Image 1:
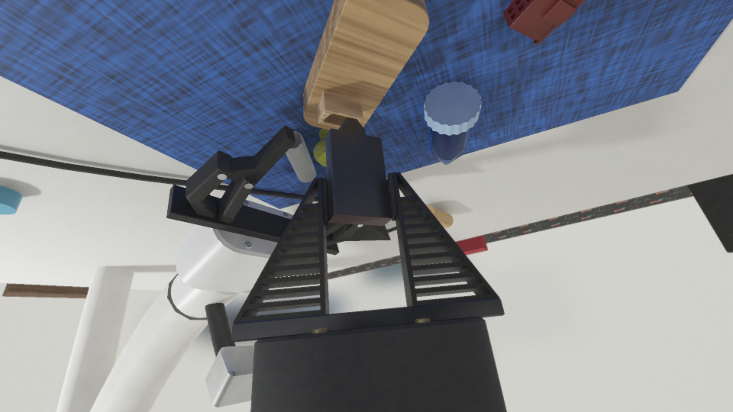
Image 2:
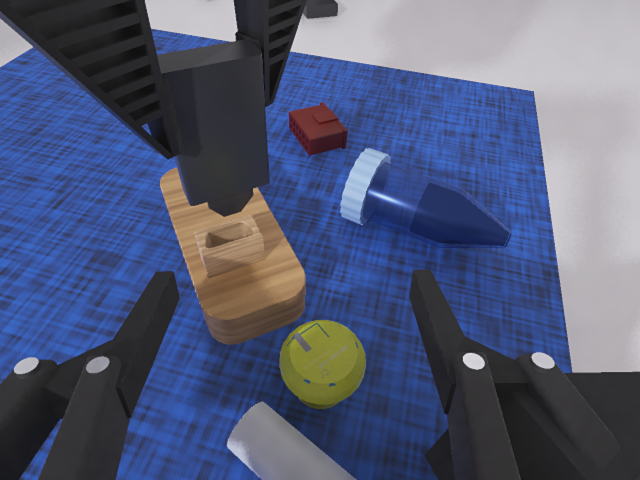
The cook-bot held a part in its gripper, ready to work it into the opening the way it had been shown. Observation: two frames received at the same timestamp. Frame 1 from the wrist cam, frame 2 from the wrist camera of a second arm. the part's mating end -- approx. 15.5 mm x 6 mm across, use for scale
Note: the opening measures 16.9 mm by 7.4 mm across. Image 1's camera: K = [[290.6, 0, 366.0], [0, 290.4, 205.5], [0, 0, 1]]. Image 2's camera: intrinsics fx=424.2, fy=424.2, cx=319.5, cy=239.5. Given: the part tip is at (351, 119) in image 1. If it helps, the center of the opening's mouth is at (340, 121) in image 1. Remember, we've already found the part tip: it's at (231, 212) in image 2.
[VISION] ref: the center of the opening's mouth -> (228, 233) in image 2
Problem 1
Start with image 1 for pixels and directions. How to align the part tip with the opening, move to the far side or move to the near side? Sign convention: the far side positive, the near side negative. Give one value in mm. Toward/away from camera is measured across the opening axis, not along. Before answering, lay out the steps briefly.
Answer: Image 1: leading end at (351, 119), opening at (340, 121)
Image 2: leading end at (231, 212), opening at (228, 233)
Let g be the gap along the axis, d the offset away from image 1's camera, and s the offset to the right in image 1
s ≈ 5.8 mm
In image 1 it looks -0.5 mm out along the axis: 0.77 g + 0.64 d - 0.02 s = -0.5
In image 2 it looks 7.1 mm out along the axis: 0.68 g - 0.6 d + 0.41 s = 7.1
Solving: g = 3.1 mm, d = -4.3 mm
So: 4.3

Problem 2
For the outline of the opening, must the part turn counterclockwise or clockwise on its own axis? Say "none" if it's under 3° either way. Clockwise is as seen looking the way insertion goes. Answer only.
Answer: none

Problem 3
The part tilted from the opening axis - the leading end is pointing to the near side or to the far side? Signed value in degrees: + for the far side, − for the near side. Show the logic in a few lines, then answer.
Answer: If it were straight, the part would be seen about 50° from end-on
It's seen about 50° from end-on
Its back end leans 50 - 50 = 0°
So: 0
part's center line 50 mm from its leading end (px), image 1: (359, 210)
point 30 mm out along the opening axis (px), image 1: (344, 170)
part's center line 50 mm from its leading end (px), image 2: (208, 74)
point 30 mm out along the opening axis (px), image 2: (215, 163)
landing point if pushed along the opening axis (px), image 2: (232, 218)
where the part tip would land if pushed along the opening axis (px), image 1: (351, 114)

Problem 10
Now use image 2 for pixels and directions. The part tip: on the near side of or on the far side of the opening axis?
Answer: far side

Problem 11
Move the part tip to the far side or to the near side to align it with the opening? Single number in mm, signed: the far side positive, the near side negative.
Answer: -6.8
